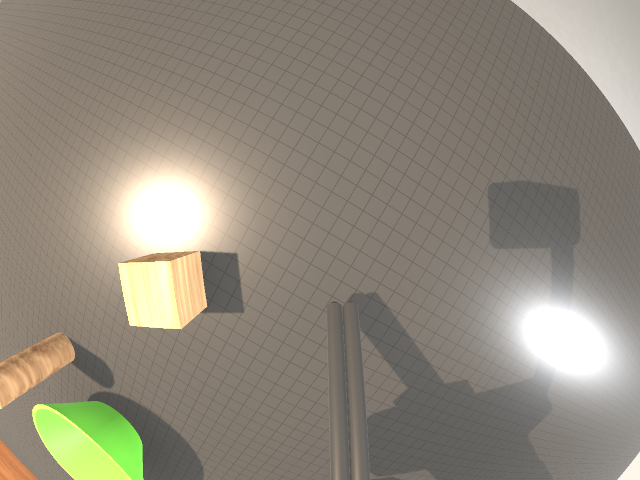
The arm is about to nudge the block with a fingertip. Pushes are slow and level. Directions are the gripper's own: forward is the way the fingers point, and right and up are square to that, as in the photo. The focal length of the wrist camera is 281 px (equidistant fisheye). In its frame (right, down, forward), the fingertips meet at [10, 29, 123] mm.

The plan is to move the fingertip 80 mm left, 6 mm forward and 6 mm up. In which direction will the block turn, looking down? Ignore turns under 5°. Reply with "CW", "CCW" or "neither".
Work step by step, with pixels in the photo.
The push goes from [341, 305] to [174, 285].
In the photo, it goes mostly left.
The center of mass is at [164, 287].
The push's line passes through the center of mass.
Pushing left, through the center of mass, slides it with almost no turn.
Answer: neither

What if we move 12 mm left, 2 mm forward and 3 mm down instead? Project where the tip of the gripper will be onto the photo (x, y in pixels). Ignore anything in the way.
[315, 304]
